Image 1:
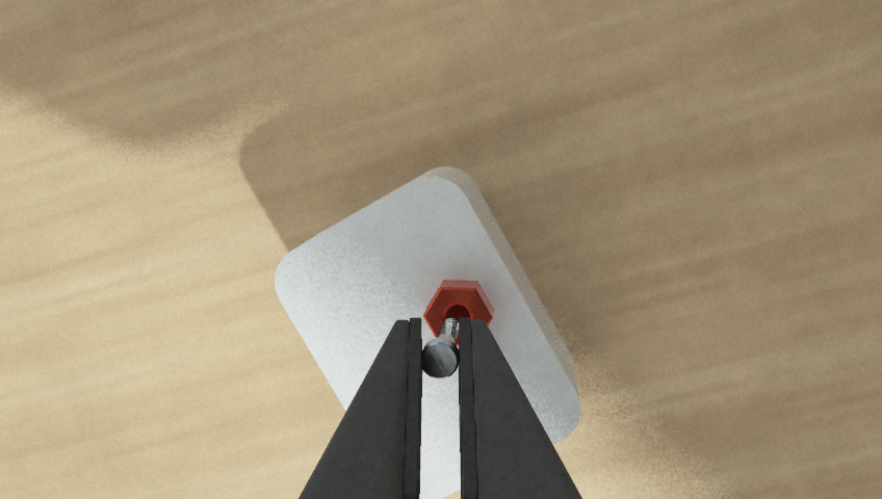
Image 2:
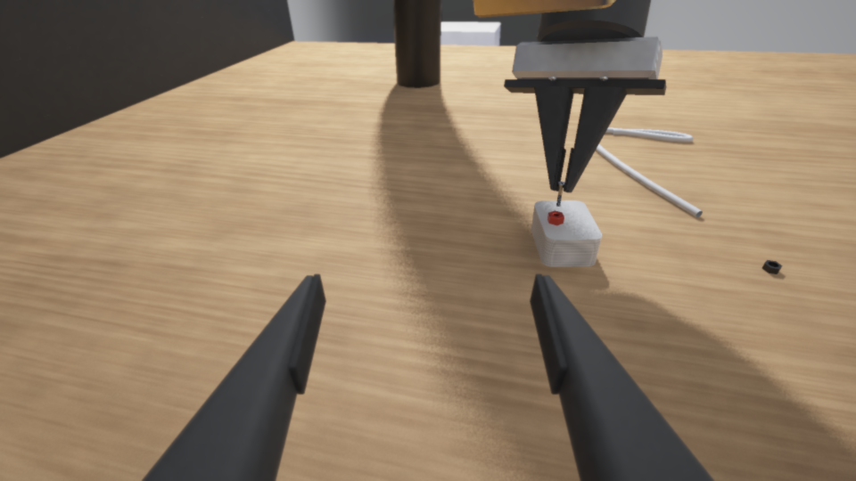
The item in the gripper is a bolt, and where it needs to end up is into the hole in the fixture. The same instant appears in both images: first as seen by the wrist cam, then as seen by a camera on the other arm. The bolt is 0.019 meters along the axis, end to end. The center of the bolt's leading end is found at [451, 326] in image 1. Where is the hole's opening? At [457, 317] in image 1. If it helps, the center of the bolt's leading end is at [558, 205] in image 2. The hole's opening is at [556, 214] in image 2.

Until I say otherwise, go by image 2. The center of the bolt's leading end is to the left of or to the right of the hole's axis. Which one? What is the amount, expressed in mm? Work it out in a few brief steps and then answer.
Tip at [558, 205], hole at [556, 214]
Gap along the axis ≈ 7.8 mm
Pushed straight in, it lands at [556, 214]
Its miss has a component of 0.4 px right
Scale that way ≈ 1.39 px/mm
Offset = 0.4 / 1.39 = 0.3 mm
=> Right, 0.3 mm

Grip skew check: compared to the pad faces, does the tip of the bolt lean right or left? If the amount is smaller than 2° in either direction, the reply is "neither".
Left

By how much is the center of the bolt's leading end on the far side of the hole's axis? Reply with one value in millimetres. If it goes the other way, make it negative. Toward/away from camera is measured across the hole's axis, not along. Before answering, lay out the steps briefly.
Image 2: tip at [558, 205], hole at [556, 214]
Image 1: tip at [451, 326], hole at [457, 317]
Let g be the gap along the axis, d the offset away from image 2's camera, and s the offset to the right in image 2
s ≈ 0.3 mm
In image 2 it looks 6.4 mm out along the axis: 0.86 g + 0.5 d = 6.4
In image 1 it looks 1.7 mm out along the axis: 0.27 g + 0.83 d + 0.49 s = 1.7
Solving: g = 7.8 mm, d = -0.7 mm
=> -0.7

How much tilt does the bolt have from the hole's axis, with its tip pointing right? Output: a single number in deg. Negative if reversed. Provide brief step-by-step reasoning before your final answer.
Tip at [558, 205]
10 mm back along its center line: [560, 193]
If it were straight, that would be at [560, 193]
The difference has a component of 0.0 px left
At about 1.44 px/mm, that's 0.0 / 1.44 = 0.0 mm
Its tail end leans asin(0.0 / 10) = 0° that way
=> 0

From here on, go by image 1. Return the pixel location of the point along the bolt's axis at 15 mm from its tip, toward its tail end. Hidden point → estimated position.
[441, 353]

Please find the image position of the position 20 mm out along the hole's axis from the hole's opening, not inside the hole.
[445, 351]

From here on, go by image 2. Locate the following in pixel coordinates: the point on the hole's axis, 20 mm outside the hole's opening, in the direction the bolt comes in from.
[560, 190]

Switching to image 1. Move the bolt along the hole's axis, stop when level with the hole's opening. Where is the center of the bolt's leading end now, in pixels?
[455, 314]

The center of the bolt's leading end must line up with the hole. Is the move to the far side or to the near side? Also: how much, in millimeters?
Far side, 0.4 mm
